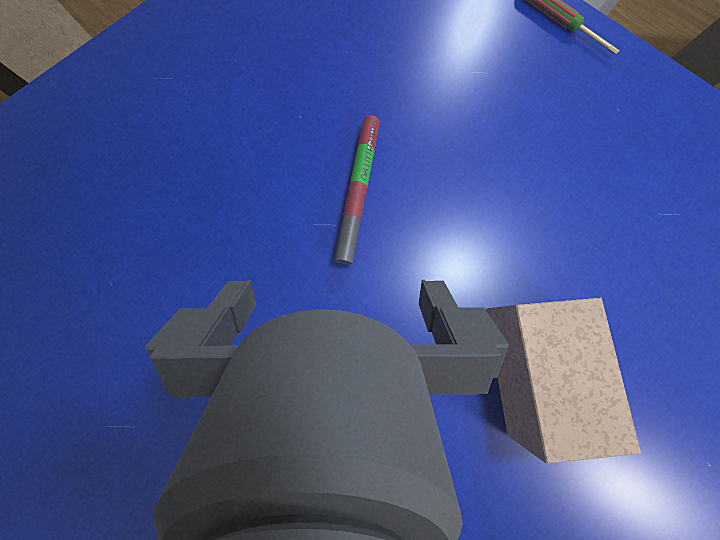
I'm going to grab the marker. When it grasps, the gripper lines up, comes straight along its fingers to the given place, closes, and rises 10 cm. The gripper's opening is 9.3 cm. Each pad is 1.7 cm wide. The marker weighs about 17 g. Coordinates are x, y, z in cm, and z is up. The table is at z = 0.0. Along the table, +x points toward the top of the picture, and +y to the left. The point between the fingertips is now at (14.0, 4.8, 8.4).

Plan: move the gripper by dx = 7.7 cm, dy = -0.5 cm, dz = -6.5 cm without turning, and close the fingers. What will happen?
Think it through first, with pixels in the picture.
Open fingertips: (295, 210) and (404, 210)
Their height above the table: 1.9 cm
Way in: clear.
The fingers overlap it by 0.3 cm from their tips.
They meet a corner or a slope.
That's too steep for friction to hold.
Answer: It slips out of the fingers as they lift.
